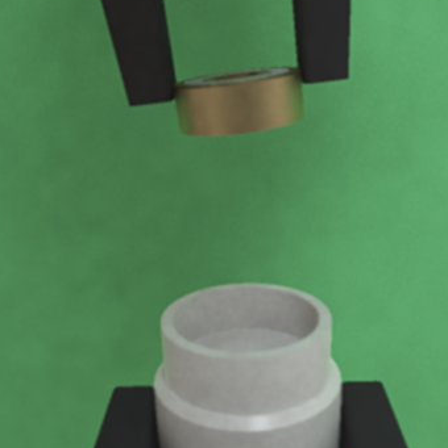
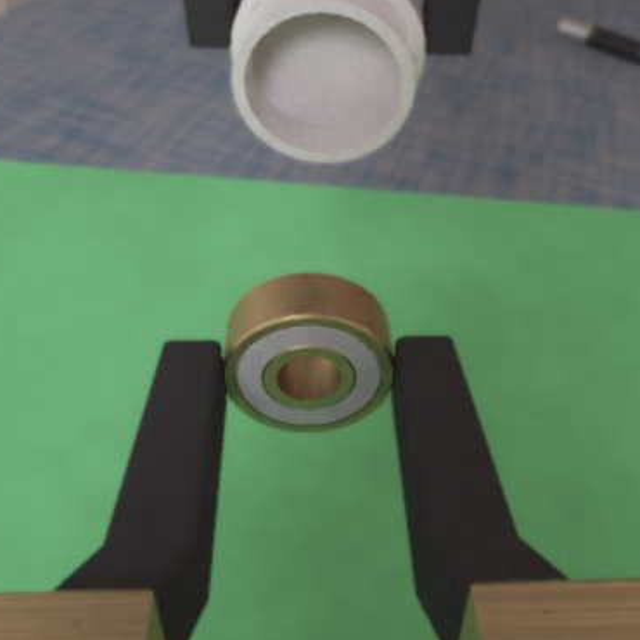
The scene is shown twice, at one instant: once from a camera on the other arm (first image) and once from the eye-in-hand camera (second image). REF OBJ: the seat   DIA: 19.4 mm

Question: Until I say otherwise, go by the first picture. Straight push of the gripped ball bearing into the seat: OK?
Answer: No. Swing the gripped ball bearing's tail end 5 degrees right, pivoting on its leading end. Shift the gripped ball bearing 19.7 mm to the near side. Then slide it straight in.
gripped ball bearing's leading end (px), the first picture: [241, 122]
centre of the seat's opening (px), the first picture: [245, 316]
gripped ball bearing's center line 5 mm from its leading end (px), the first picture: [237, 88]
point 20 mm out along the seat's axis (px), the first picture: [242, 166]
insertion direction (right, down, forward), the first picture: [0.03, 0.93, 0.36]
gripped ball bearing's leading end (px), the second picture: [308, 334]
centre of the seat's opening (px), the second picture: [322, 86]
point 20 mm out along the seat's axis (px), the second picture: [309, 181]
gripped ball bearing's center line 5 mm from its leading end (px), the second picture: [308, 366]
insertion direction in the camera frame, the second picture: [0.07, -0.60, 0.79]
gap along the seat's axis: 22.6 mm
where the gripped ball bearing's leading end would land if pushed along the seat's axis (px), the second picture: [321, 213]
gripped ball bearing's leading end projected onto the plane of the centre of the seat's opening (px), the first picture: [245, 263]
